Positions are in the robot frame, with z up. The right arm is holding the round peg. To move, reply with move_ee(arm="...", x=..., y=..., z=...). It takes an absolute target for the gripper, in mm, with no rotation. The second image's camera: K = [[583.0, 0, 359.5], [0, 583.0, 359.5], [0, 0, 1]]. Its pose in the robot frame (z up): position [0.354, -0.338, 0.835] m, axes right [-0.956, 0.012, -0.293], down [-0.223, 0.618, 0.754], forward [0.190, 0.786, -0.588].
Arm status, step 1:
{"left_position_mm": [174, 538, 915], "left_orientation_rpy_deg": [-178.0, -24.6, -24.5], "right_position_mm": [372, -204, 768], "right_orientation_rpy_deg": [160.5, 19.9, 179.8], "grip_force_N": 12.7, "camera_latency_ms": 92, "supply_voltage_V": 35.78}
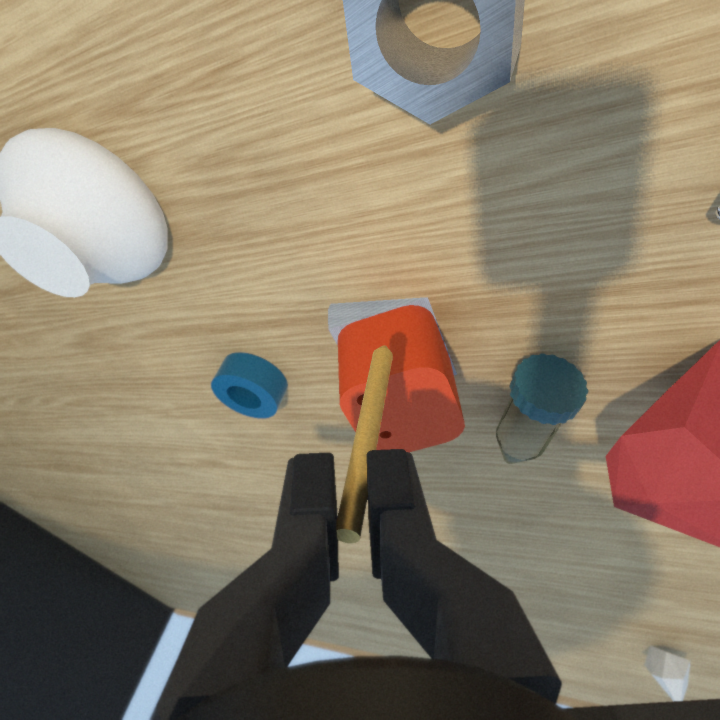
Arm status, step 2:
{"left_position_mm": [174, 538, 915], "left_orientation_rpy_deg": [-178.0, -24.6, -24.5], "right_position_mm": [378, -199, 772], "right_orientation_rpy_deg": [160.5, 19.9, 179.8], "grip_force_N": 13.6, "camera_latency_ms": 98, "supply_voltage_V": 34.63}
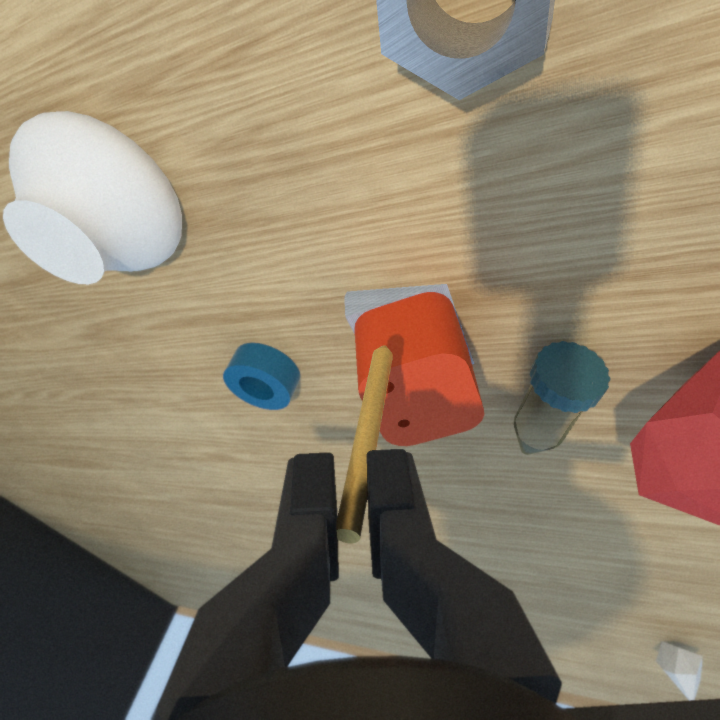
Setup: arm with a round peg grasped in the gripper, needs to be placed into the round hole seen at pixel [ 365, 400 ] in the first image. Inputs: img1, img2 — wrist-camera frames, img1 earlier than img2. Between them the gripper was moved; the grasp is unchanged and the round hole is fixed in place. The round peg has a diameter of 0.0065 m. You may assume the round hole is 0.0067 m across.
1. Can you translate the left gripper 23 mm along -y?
move_ee(arm="left", x=174, y=515, z=915)
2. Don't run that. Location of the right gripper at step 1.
[372, -204, 768]
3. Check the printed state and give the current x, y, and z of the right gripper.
[378, -199, 772]
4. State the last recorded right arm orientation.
[160.5, 19.9, 179.8]
